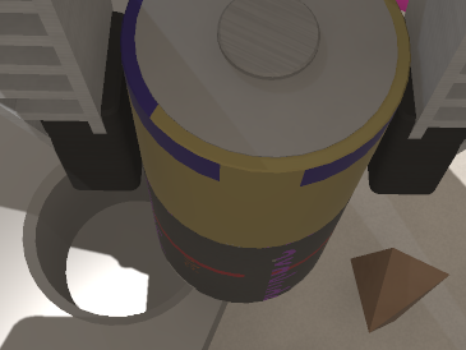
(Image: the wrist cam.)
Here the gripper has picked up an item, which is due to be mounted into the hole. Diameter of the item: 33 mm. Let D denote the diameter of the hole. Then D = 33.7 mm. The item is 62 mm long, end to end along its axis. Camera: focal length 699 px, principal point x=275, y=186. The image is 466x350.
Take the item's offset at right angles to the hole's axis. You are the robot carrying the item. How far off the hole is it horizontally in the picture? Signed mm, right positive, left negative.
+24 mm

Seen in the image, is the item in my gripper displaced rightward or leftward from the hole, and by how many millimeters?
Rightward, 24 mm

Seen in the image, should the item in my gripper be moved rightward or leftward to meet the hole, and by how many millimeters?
Leftward, 24 mm

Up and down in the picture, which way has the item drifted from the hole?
Up

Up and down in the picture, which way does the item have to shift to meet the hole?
Down

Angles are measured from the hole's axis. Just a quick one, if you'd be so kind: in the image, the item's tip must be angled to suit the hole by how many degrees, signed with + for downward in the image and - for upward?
-4°

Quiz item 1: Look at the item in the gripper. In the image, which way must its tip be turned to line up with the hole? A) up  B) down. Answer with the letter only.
A
